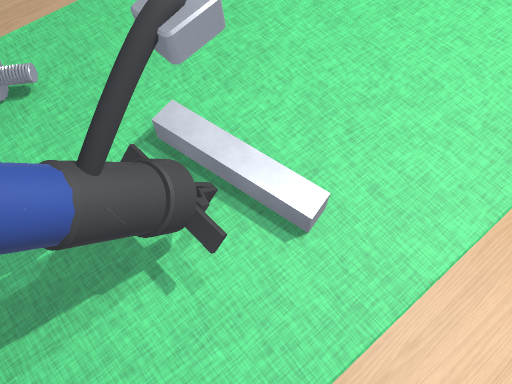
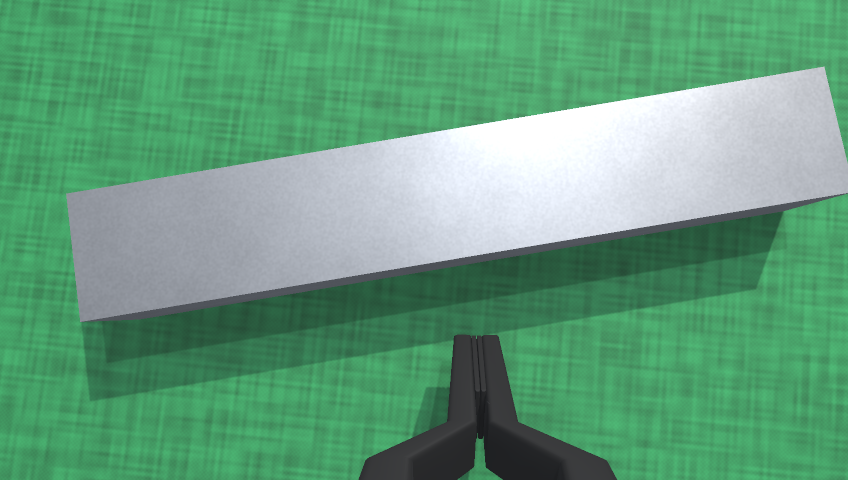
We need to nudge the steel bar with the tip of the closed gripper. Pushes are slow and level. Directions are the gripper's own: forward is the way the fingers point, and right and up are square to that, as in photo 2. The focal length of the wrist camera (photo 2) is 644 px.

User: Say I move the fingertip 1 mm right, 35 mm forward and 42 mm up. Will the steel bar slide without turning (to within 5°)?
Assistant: No
